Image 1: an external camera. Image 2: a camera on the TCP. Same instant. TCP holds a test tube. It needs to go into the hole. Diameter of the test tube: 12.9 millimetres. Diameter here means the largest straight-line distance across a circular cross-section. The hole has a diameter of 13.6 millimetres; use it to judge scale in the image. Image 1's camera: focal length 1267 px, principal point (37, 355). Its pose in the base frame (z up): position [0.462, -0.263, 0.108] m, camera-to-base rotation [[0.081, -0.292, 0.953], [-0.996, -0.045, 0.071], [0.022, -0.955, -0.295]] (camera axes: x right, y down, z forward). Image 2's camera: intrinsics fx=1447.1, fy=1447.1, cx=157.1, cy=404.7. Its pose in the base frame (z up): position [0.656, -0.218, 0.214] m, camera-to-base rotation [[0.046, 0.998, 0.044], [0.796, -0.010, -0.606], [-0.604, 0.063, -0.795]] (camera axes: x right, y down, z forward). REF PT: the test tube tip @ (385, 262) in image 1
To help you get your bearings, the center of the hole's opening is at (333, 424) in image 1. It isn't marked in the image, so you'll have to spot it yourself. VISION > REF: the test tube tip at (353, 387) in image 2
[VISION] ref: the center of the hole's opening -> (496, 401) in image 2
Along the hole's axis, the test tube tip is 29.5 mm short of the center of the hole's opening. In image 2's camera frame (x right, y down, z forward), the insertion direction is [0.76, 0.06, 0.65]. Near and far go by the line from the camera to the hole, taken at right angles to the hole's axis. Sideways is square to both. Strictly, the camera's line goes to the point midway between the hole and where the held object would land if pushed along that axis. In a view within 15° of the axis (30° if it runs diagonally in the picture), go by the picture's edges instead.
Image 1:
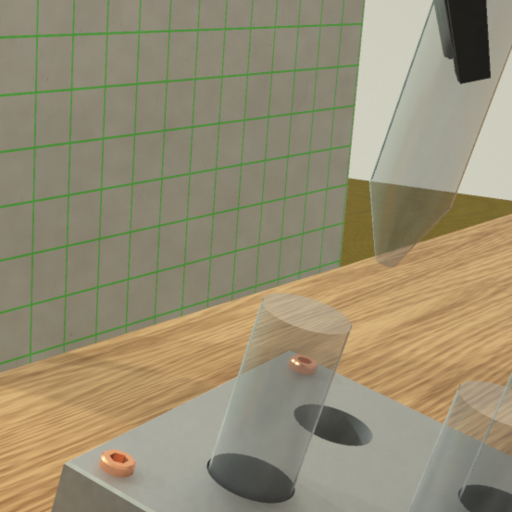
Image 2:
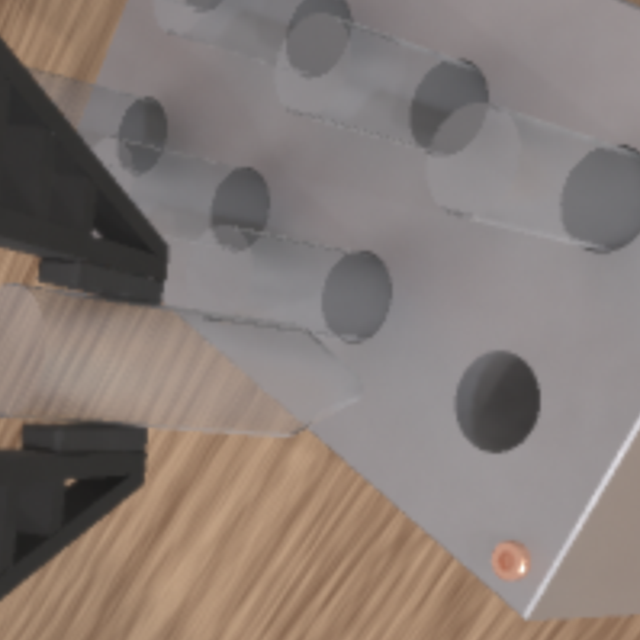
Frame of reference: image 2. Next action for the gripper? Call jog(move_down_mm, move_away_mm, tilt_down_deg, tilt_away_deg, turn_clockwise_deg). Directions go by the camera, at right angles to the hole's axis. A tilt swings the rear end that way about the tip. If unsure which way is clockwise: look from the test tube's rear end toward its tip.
jog(-0.1, 1.0, 0, 0, 0)

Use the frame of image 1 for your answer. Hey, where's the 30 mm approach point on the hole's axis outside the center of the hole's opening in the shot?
(392, 261)

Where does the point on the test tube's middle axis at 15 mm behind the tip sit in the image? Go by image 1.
(417, 173)

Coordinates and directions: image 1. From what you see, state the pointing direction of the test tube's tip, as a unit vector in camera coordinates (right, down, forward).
[-0.22, 0.88, 0.42]

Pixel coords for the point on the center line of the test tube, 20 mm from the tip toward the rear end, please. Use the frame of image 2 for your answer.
(231, 374)

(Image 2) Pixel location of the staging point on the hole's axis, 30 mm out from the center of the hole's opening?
(344, 385)

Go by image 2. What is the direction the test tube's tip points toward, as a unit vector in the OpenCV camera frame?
[0.76, 0.06, 0.65]

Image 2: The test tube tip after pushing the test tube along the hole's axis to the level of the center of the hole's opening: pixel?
(503, 403)

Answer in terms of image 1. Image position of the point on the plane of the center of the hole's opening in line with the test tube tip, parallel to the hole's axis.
(327, 422)
